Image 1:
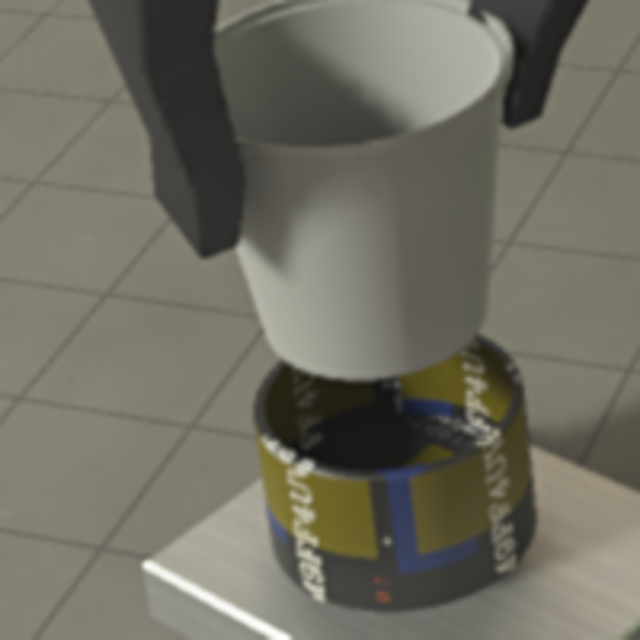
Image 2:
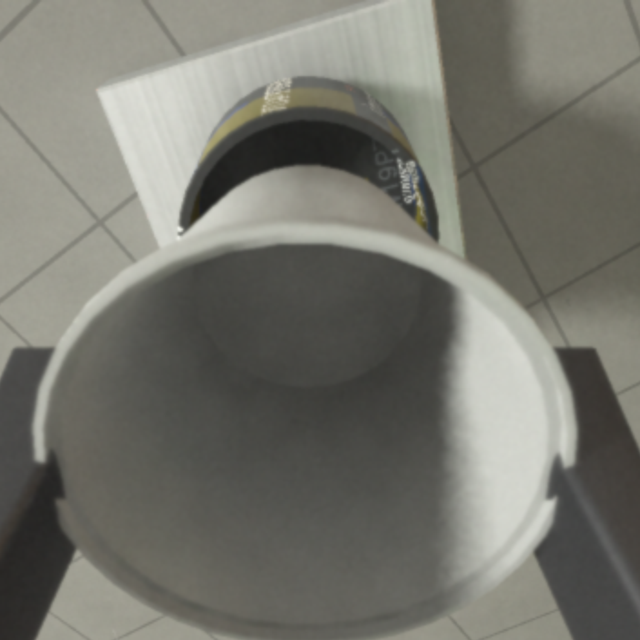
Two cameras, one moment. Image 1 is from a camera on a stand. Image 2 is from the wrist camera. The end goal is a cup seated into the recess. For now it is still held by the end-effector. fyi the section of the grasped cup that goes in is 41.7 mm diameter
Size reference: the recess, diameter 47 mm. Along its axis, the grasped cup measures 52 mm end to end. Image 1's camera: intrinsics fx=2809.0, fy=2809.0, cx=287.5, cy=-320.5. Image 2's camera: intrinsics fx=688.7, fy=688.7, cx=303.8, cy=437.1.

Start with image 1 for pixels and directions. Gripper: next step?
It's lined up and straight, so push it straight in.
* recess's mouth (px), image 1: x=387, y=394
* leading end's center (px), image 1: x=376, y=312
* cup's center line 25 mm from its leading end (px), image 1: x=360, y=195
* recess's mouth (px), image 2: x=308, y=248
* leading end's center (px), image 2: x=307, y=288
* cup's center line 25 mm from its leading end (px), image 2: x=305, y=361
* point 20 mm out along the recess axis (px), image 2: x=309, y=292
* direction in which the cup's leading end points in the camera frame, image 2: [0.01, -0.60, 0.80]
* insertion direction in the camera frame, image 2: [0.00, -0.60, 0.80]
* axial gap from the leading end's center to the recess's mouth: 18.2 mm
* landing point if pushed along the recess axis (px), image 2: x=306, y=249
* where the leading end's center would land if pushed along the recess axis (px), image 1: x=386, y=396

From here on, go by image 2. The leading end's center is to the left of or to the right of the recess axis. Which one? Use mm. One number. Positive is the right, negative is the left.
-0.4
